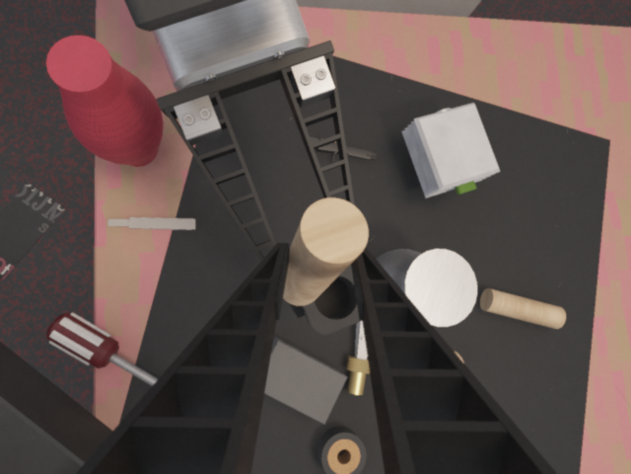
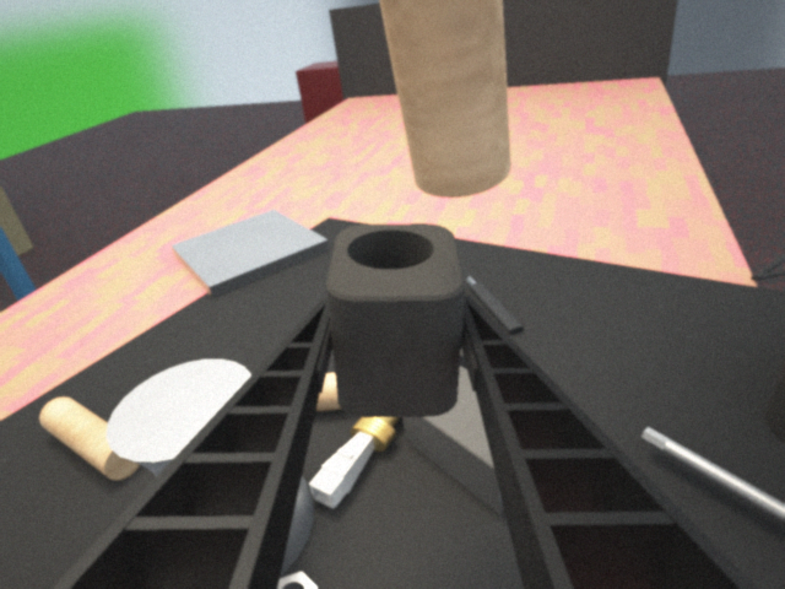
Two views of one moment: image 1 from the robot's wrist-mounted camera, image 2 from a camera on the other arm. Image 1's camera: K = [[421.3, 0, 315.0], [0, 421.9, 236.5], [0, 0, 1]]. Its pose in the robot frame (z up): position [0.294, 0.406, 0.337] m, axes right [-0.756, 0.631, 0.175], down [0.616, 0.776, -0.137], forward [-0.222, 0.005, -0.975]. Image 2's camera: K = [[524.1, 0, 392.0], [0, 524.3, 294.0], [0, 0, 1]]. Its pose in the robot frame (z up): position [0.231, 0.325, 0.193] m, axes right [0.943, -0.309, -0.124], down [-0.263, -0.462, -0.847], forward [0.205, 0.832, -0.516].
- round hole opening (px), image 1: (336, 297)
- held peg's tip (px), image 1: (299, 283)
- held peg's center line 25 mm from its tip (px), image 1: (309, 268)
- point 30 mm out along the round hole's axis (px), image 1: (344, 300)
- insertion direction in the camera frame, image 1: [-0.07, 0.11, 0.99]
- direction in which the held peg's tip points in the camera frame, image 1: [-0.18, 0.32, 0.93]
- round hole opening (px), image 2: (390, 248)
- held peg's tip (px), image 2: (461, 171)
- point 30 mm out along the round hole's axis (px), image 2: (388, 121)
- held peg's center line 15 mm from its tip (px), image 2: (452, 96)
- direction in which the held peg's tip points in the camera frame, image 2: [0.20, 0.74, 0.65]
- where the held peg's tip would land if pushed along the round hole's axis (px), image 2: (456, 274)
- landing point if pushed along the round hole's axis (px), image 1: (298, 283)
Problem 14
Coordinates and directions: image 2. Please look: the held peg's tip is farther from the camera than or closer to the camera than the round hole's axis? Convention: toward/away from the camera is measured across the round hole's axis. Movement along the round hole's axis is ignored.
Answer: closer
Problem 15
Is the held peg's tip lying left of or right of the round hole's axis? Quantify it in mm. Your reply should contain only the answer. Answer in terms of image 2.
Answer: 15 mm right
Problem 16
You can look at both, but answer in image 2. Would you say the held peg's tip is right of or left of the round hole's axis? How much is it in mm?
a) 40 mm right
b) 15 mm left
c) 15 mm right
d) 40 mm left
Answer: c
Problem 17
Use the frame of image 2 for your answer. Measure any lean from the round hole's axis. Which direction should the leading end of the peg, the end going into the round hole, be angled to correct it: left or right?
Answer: left
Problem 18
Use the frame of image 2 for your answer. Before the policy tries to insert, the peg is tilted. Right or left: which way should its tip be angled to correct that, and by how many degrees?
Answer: Left, 10 degrees
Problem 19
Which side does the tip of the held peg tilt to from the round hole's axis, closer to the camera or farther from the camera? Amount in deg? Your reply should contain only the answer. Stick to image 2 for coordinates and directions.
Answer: 10 degrees farther
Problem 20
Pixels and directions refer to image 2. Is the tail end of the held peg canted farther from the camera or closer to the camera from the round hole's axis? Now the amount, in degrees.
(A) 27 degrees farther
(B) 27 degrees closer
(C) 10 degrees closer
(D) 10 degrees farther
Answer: C
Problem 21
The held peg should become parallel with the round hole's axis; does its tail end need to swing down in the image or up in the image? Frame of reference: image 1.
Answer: down
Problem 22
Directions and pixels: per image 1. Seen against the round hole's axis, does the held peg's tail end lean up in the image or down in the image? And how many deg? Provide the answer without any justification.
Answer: 13 degrees up
